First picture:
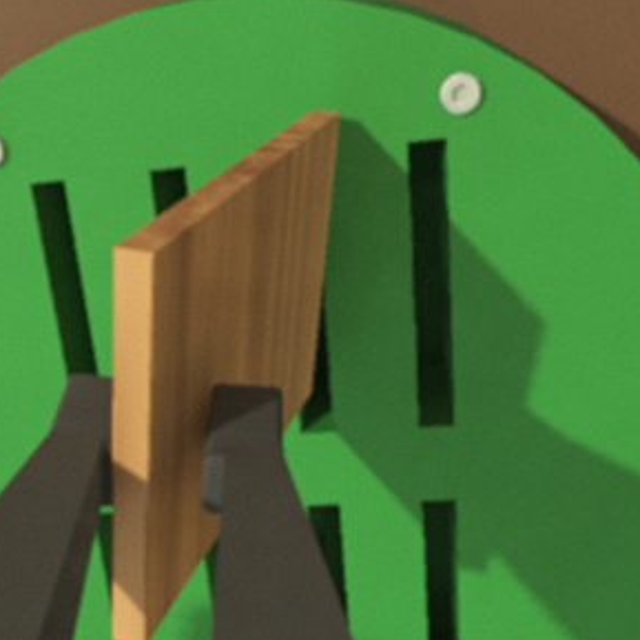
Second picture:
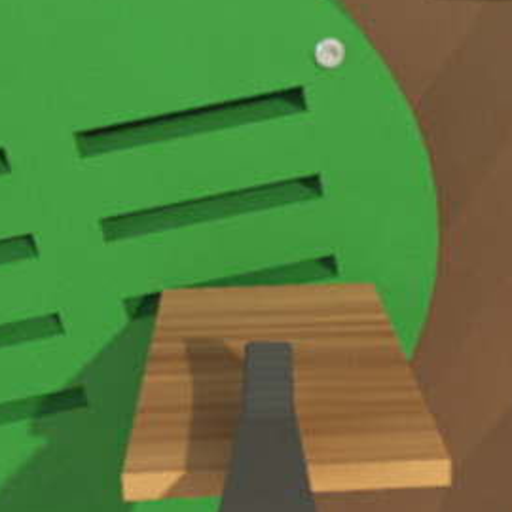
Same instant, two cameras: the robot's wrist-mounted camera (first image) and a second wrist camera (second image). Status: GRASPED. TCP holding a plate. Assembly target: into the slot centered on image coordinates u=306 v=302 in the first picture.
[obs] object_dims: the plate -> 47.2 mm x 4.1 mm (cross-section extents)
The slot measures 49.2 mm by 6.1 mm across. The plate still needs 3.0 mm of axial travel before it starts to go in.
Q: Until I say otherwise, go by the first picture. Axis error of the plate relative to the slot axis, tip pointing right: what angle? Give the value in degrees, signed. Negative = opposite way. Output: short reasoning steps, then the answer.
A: Tip at (312,259)
50 mm back along its center line: (210,376)
If it were straight, that would be at (290,373)
The difference has a component of 78.8 px left
At about 8.13 px/mm, that's 78.8 / 8.13 = 9.7 mm
Its back end leans asin(9.7 / 50) = 11° that way, so its tip points right
=> 11
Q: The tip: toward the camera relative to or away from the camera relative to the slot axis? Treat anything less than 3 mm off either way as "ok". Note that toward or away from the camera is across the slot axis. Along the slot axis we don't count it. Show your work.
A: The first picture: tip at (312,259), slot at (306,302)
The second picture: tip at (268,294), slot at (231,288)
Let g be the gap along the axis, d the offset away from the first picture's camera, and s the offset to the right in the first picture
s ≈ -0.3 mm
In the first picture it looks -6.9 mm out along the axis: 0.31 g + 0.95 d = -6.9
In the second picture it looks 2.2 mm out along the axis: 0.52 g - 0.11 d + 0.85 s = 2.2
Solving: g = 3.0 mm, d = -8.2 mm
=> toward
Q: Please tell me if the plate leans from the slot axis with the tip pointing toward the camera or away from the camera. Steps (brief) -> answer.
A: Tip at (312,259)
50 mm back along its center line: (210,376)
If it were straight, that would be at (290,373)
The difference has a component of 20.3 px away from the camera
At about 7.52 px/mm, that's 20.3 / 7.52 = 2.7 mm
Its back end leans asin(2.7 / 50) = 3° that way, so its tip points toward the camera
=> toward
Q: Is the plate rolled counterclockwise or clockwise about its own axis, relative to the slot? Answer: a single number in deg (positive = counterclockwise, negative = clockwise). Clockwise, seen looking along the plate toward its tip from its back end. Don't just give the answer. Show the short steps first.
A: Across its tip, its midline runs from (300,258) to (324,261)
Matched to the slot, that would run from (300,260) to (324,259)
So it's rolled about 10° clockwise
=> -10
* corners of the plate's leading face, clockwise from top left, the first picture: (314,109), (340,112), (310,392), (288,388)
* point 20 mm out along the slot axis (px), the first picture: (298,342)
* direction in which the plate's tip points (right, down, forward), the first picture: [0.37, -0.44, 0.82]
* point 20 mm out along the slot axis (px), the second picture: (235,339)
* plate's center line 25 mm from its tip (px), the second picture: (273,339)
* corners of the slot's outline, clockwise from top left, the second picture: (122,299), (334,254), (338,277), (128,321)
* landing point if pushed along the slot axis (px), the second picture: (267,287)
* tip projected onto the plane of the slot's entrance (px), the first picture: (313,254)
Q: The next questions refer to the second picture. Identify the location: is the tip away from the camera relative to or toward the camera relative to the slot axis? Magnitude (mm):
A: away, 1.0 mm
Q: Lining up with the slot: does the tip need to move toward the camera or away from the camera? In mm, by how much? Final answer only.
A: toward, 1.0 mm
